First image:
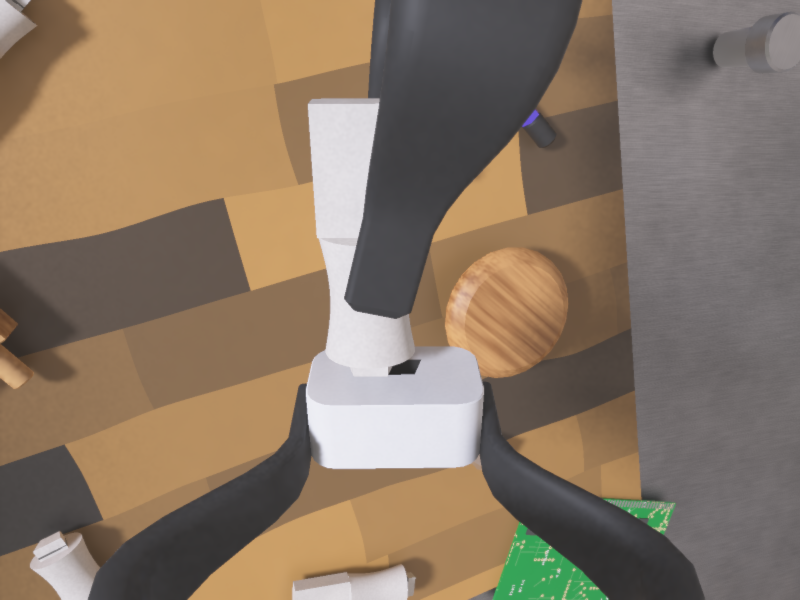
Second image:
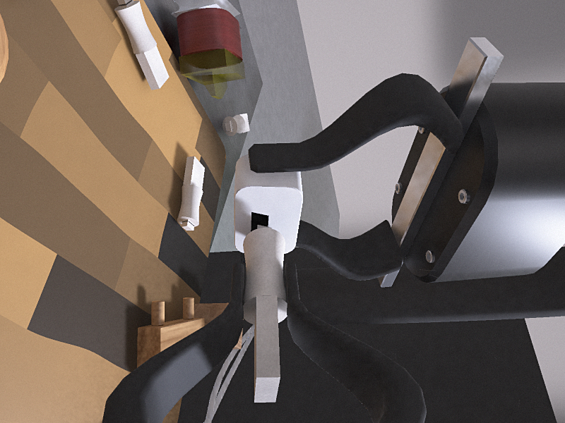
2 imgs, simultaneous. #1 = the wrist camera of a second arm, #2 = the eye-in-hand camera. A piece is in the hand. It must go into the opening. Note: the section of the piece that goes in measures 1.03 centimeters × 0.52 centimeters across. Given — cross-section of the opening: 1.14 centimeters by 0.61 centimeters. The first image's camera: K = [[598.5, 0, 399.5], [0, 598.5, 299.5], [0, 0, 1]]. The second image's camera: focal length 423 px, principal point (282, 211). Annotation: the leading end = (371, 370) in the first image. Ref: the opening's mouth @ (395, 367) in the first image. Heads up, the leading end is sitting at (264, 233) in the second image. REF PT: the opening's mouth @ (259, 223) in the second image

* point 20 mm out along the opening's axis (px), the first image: (395, 284)
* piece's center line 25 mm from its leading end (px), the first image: (368, 263)
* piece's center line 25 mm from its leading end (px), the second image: (264, 293)
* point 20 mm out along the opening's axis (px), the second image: (260, 269)
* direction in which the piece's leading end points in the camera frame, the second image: [-0.04, -0.74, 0.68]
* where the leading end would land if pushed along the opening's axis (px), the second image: (263, 232)
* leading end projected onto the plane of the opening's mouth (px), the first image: (371, 371)

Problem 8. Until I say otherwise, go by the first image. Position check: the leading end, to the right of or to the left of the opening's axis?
left

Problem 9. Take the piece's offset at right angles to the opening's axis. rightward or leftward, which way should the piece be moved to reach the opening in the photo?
rightward

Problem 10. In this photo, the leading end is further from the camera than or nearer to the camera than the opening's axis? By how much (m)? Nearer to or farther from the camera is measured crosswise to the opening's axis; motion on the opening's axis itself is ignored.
0.0016 m nearer

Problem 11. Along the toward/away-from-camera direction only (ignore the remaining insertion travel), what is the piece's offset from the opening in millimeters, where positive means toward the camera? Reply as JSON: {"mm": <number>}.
{"mm": 1.6}

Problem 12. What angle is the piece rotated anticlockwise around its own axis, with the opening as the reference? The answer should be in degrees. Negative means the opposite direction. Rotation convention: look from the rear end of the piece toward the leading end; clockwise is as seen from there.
0

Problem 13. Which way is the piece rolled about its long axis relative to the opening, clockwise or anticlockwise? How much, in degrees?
0°

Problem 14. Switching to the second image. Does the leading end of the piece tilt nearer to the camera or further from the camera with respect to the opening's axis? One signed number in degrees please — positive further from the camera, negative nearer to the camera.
0
